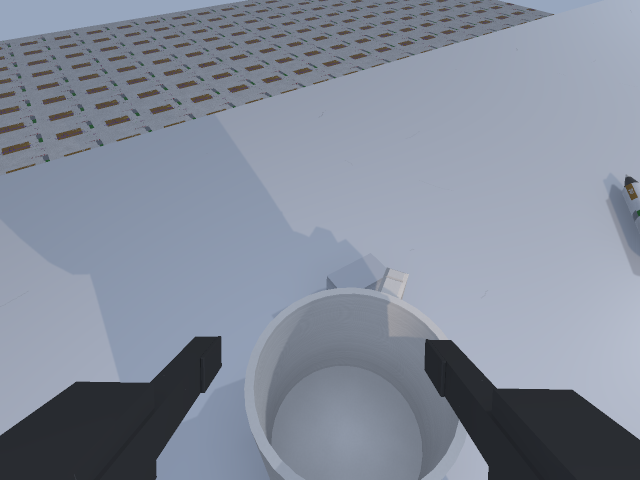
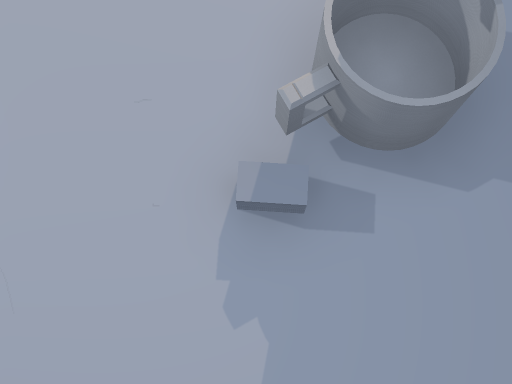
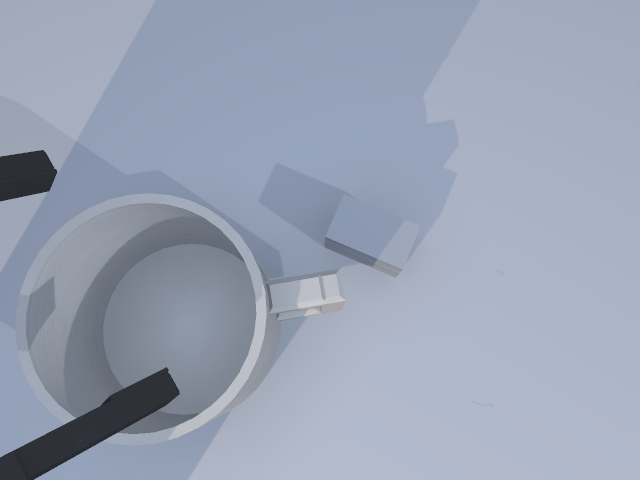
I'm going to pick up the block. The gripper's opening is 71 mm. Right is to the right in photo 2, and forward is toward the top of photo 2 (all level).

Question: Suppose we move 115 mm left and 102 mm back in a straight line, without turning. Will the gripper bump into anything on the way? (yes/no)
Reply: no
